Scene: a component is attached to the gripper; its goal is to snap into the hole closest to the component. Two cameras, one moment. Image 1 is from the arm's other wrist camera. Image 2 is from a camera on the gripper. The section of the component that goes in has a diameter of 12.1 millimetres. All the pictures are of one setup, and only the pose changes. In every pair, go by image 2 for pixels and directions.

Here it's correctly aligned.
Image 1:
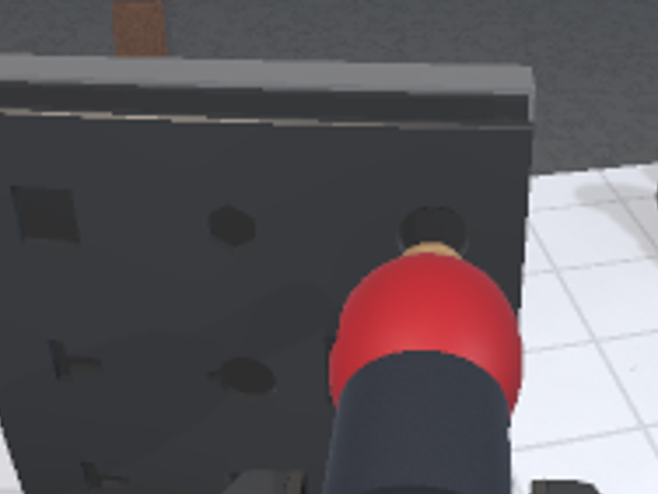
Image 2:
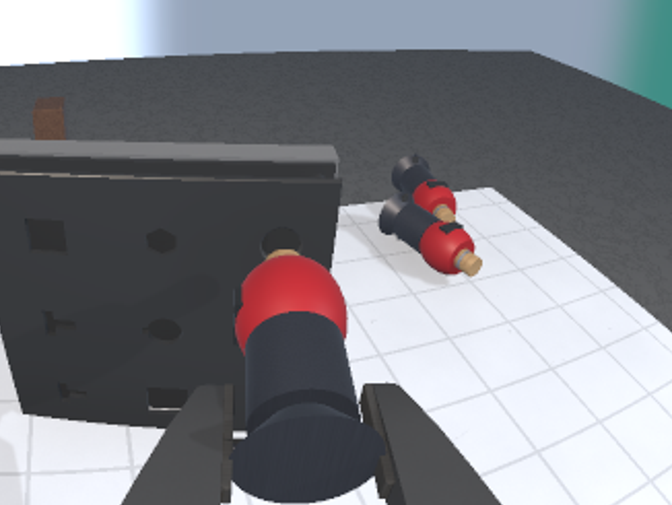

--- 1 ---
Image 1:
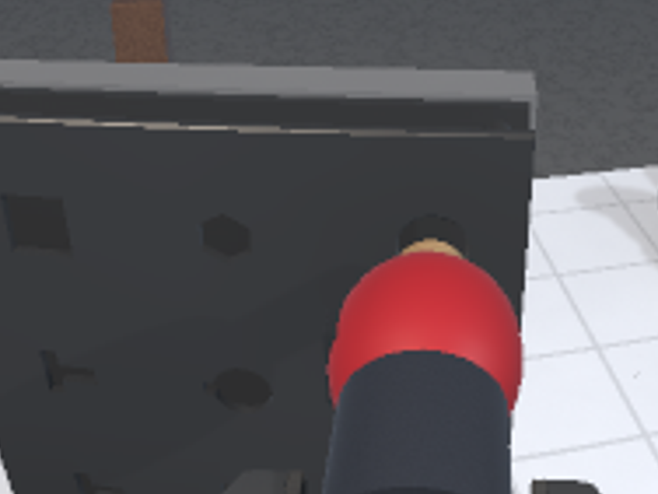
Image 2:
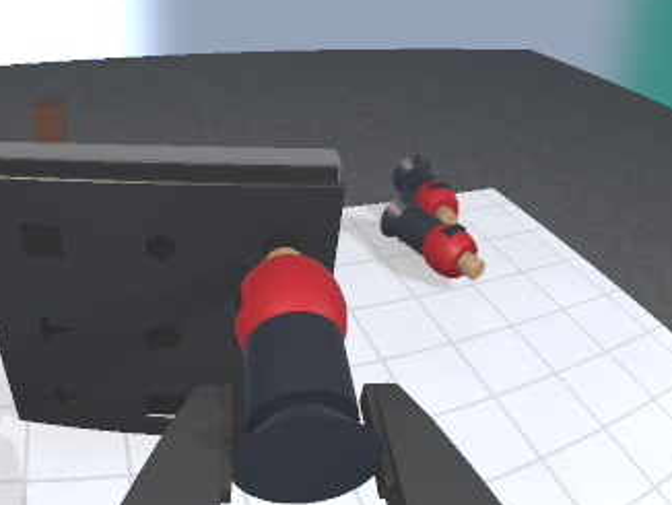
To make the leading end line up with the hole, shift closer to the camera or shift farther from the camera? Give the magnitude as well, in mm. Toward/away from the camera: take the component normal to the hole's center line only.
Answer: 0.1 mm closer
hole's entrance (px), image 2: [282, 252]
